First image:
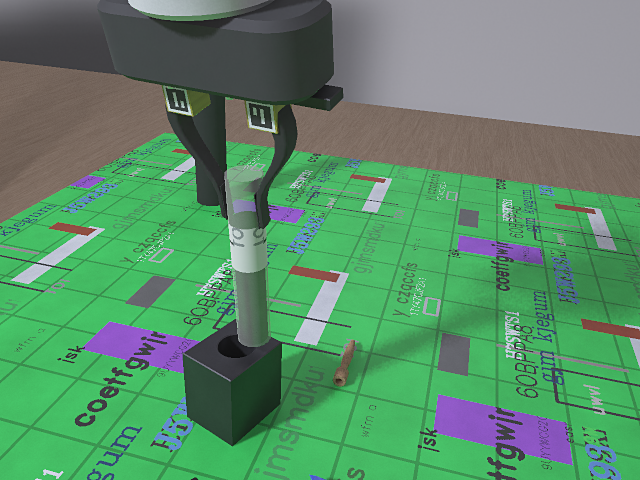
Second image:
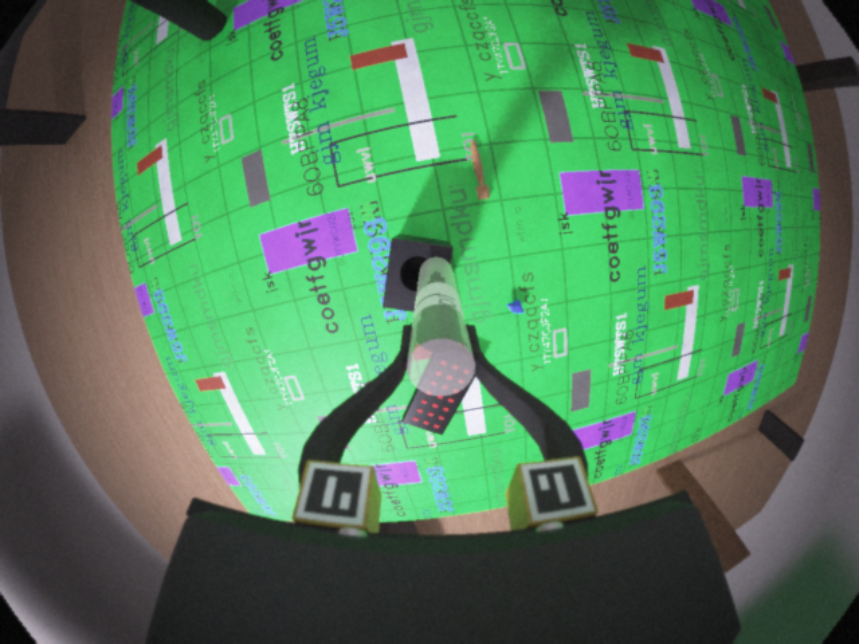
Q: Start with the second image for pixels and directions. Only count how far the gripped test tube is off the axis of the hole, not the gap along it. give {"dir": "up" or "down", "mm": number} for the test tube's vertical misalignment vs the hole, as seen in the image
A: {"dir": "up", "mm": 3.0}

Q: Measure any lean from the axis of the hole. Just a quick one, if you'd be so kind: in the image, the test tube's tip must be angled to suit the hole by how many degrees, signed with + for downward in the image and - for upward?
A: +5°

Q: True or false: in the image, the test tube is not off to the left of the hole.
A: True

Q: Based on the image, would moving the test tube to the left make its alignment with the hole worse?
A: No

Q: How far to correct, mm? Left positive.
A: 12.7 mm
